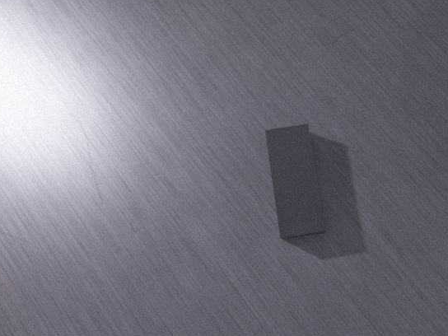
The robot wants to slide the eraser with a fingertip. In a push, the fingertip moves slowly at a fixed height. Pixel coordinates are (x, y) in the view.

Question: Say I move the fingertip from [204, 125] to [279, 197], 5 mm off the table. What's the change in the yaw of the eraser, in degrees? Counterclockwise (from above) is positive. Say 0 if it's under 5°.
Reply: 8
